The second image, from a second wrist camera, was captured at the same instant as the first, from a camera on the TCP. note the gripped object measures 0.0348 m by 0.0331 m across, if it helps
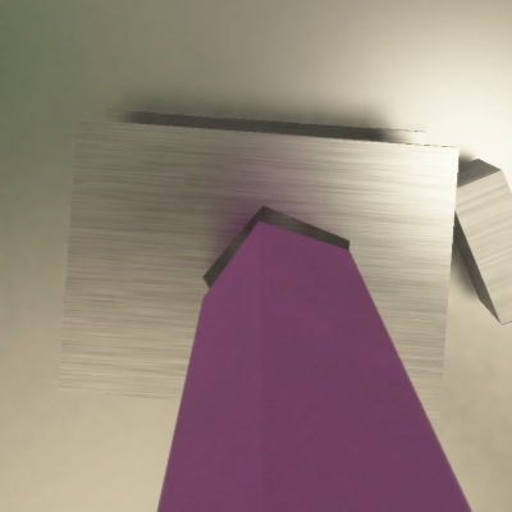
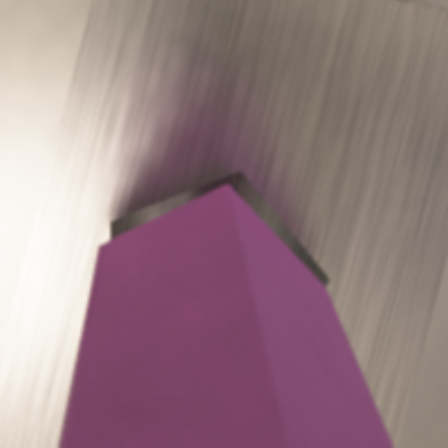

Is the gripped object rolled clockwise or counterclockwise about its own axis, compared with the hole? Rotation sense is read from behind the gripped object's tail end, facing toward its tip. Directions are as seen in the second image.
Counterclockwise
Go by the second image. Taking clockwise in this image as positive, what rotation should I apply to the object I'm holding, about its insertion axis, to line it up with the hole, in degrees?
+4°
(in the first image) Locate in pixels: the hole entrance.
(282, 282)
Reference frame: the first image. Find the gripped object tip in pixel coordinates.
(283, 298)
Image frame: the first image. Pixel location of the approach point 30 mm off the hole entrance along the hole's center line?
(289, 346)
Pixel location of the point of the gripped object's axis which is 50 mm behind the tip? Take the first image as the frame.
(300, 445)
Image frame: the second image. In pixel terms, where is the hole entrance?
(210, 286)
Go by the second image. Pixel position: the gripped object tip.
(205, 303)
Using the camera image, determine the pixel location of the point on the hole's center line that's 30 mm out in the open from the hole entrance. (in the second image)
(222, 389)
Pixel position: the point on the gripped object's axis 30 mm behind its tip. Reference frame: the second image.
(216, 417)
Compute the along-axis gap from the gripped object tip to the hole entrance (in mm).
6.1 mm
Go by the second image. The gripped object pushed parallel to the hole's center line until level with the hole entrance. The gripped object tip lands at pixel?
(203, 286)
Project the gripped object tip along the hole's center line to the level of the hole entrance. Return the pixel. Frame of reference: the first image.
(282, 287)
